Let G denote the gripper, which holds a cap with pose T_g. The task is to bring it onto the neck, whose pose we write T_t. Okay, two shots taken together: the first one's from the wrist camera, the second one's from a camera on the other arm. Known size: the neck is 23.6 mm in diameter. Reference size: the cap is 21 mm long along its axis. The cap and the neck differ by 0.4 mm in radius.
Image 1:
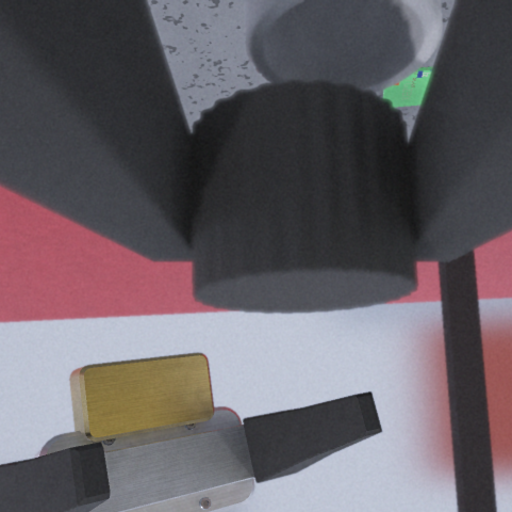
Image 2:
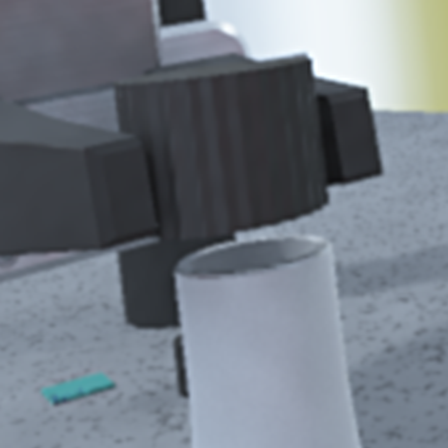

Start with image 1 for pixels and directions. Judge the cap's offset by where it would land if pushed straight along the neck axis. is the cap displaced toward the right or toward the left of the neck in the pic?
toward the left
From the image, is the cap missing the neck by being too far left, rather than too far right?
Yes
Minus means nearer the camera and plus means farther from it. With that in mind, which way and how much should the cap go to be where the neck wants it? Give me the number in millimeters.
-7.2 mm
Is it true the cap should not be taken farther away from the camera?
Yes
